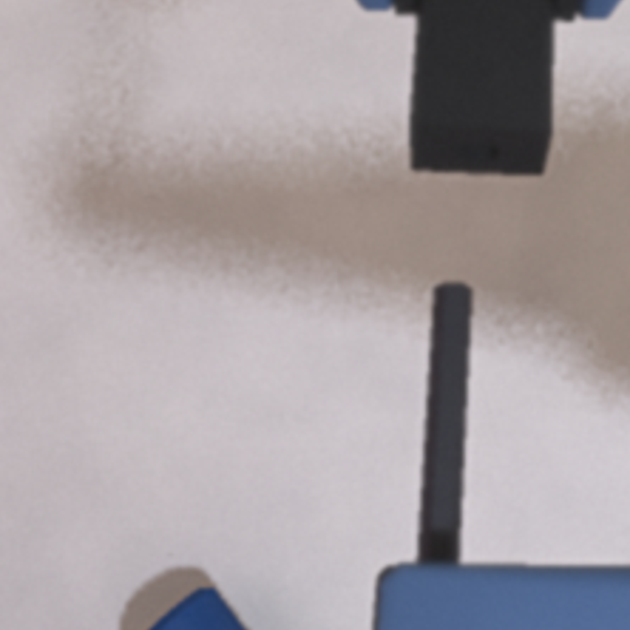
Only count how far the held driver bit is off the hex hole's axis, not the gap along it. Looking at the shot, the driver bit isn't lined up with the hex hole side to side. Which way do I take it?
Right

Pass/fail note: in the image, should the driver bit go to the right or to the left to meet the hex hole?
To the right

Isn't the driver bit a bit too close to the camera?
No
